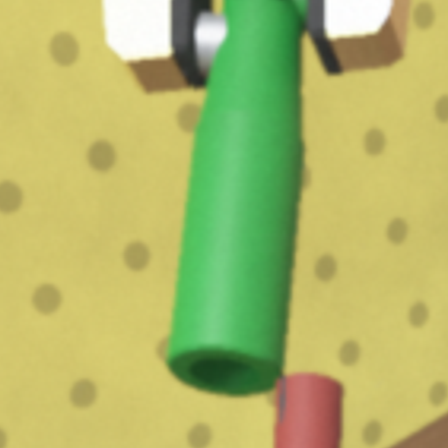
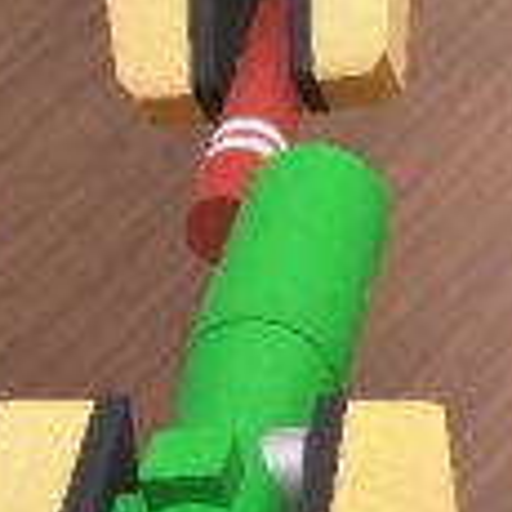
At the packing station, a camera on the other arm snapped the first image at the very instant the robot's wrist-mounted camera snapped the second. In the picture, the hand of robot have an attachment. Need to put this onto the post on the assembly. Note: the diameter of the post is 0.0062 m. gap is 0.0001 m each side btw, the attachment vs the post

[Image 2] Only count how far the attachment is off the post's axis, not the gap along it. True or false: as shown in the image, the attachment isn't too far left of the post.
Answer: True

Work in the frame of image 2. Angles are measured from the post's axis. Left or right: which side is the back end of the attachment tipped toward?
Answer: Left

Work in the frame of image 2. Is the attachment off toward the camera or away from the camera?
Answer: toward the camera

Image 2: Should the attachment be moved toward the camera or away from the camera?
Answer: away from the camera

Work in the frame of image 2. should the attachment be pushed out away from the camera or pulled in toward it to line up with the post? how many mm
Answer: pushed out away from the camera, 5 mm
